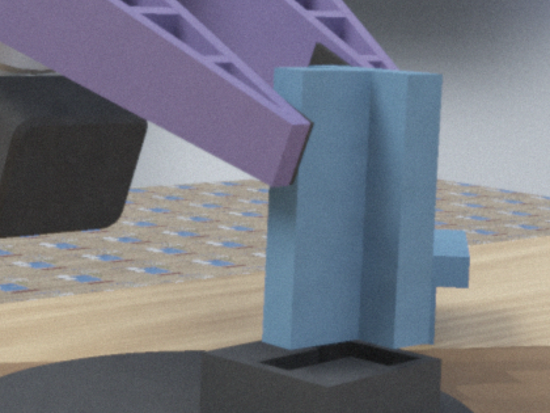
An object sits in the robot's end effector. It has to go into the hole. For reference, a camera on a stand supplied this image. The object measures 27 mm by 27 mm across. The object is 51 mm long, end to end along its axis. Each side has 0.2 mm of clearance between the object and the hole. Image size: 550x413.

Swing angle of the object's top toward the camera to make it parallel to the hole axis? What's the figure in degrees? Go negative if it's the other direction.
1
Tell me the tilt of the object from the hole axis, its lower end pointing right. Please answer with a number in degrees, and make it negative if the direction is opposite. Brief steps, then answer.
Lower end at (328, 337)
50 mm back along its center line: (341, 76)
If it were straight, that would be at (338, 77)
The difference has a component of 2.5 px right
At about 5.29 px/mm, that's 2.5 / 5.29 = 0.5 mm
Its top leans asin(0.5 / 50) = 1° that way, so its lower end points left
Answer: -1
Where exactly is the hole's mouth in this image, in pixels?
(322, 355)
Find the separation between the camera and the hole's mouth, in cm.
29.4 cm
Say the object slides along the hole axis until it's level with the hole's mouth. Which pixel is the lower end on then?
(327, 358)
